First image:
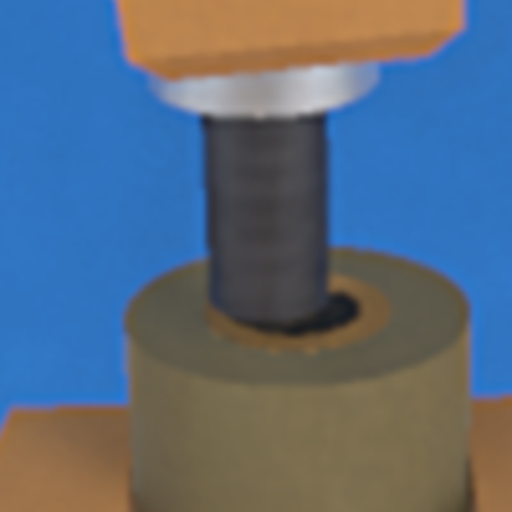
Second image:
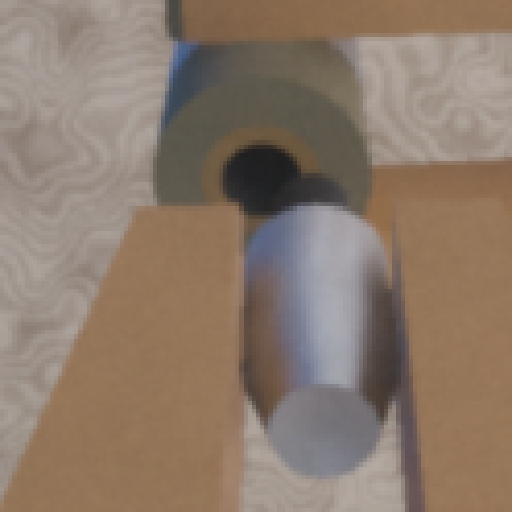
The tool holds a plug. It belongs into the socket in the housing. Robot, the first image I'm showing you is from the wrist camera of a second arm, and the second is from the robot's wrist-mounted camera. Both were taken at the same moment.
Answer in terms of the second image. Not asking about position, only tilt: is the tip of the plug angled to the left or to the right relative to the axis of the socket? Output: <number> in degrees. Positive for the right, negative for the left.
-0.9
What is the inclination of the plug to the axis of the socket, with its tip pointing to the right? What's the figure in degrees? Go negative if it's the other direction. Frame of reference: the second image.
-0.9
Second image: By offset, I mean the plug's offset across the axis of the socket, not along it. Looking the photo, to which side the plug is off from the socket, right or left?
Right
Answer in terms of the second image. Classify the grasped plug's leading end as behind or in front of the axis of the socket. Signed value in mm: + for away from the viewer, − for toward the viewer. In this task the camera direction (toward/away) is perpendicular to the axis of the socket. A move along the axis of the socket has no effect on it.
1.1
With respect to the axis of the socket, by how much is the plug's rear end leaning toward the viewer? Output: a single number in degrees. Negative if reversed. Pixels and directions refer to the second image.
0.1
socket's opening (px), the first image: (297, 310)
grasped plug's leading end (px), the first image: (270, 311)
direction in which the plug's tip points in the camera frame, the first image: [0.03, 0.87, 0.49]
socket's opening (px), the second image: (261, 180)
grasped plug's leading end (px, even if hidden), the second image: (311, 203)
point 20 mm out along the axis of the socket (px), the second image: (255, 308)
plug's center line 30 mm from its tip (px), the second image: (323, 419)
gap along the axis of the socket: 1.6 mm
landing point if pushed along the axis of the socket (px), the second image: (311, 194)
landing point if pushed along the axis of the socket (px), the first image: (270, 344)
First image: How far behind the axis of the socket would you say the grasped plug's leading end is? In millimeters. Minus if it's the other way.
-3.6
